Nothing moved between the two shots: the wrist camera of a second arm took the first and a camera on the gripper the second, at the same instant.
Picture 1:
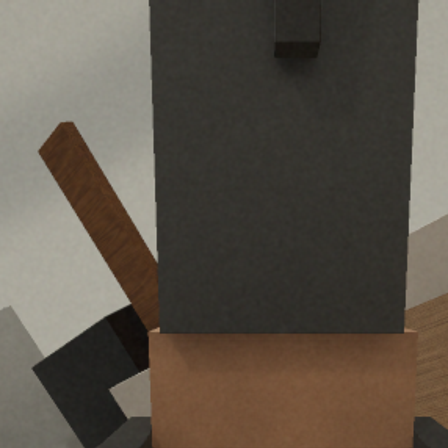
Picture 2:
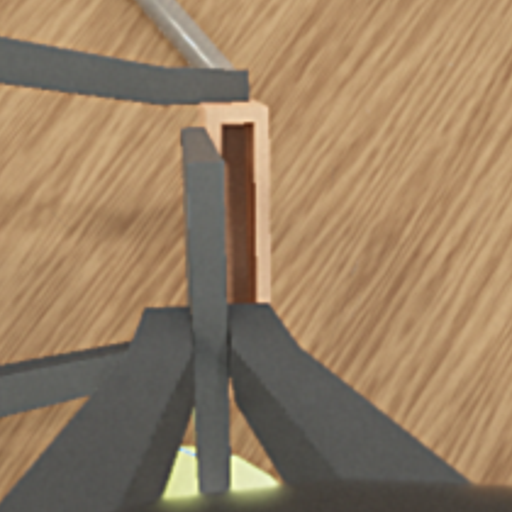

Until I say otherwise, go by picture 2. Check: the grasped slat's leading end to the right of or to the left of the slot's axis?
Left
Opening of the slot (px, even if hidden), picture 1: (282, 329)
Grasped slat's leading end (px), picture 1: (281, 332)
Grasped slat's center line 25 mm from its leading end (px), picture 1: (282, 231)
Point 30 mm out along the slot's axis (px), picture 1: (282, 216)
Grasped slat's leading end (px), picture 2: (196, 244)
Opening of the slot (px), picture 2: (239, 244)
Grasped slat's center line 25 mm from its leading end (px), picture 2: (200, 267)
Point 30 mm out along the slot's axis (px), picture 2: (250, 273)
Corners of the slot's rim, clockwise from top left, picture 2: (220, 123), (254, 122), (258, 358), (226, 359)
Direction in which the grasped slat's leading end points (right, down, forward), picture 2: [0.00, -0.24, 0.97]
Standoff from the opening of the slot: 0 mm
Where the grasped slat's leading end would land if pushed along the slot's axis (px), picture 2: (196, 244)
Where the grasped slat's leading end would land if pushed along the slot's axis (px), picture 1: (281, 333)
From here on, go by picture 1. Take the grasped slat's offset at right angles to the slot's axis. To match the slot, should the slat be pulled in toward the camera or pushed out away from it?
Pushed out
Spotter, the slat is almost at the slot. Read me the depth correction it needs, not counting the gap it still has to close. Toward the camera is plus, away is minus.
-11 mm
